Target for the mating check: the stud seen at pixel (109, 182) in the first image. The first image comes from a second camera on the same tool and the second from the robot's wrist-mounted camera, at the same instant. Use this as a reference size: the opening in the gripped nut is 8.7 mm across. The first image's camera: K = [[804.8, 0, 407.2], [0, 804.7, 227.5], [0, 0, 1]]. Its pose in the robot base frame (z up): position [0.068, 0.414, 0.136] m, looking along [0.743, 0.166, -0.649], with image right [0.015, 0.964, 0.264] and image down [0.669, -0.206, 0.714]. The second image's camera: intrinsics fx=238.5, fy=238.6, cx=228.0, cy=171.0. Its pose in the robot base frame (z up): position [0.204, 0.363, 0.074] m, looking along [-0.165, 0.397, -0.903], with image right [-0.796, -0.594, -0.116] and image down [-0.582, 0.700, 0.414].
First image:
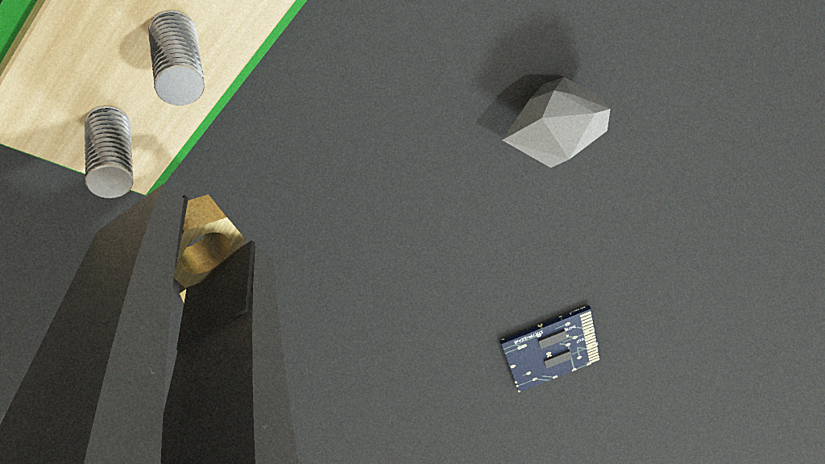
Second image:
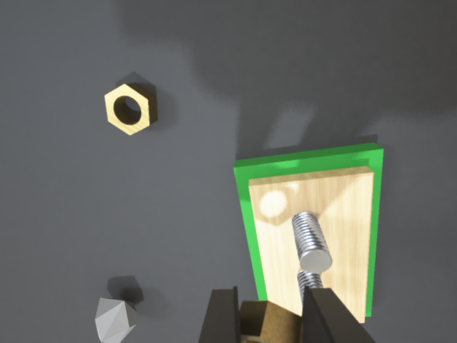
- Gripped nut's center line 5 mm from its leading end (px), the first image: (200, 246)
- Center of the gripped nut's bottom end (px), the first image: (187, 228)
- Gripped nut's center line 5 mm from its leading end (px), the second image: (268, 340)
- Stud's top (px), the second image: (316, 262)
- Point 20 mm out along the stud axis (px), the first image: (112, 270)
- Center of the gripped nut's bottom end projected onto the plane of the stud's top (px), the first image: (182, 188)
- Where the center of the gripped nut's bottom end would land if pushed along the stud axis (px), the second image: (271, 277)
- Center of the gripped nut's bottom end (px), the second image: (273, 314)
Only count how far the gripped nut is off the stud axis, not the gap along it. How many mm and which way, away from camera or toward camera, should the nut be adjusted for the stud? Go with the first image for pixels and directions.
2.2 mm toward the camera.
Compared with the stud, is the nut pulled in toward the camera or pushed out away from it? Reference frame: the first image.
Pushed out
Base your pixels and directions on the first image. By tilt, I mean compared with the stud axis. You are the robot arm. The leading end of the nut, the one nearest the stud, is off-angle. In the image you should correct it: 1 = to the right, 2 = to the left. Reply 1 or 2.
1
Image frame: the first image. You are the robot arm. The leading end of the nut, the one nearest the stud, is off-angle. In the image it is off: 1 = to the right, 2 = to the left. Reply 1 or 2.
2
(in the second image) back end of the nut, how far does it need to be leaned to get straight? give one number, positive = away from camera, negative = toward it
-14°
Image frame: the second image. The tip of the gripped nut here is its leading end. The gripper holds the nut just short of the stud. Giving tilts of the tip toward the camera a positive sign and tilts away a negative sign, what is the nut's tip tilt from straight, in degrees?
+14°
